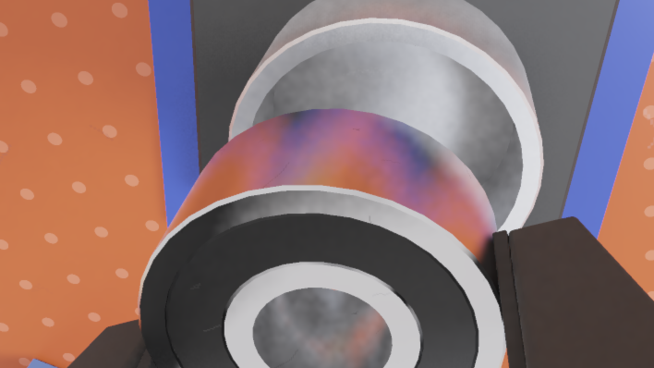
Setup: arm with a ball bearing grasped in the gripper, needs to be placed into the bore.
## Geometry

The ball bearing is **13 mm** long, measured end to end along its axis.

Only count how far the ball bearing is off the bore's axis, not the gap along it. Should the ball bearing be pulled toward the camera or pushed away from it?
pulled

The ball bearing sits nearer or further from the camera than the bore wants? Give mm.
Further, 2.6 mm.

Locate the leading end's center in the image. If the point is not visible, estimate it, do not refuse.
(343, 246)

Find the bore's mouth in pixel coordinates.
(385, 170)

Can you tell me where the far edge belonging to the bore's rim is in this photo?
(364, 273)

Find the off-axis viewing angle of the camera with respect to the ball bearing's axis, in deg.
39.3

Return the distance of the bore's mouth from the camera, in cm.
8.3 cm

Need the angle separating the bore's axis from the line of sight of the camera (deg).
32.5

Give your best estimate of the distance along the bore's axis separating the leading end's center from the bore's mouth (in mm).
12.3

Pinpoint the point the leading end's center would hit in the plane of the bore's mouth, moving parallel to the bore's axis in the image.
(357, 183)
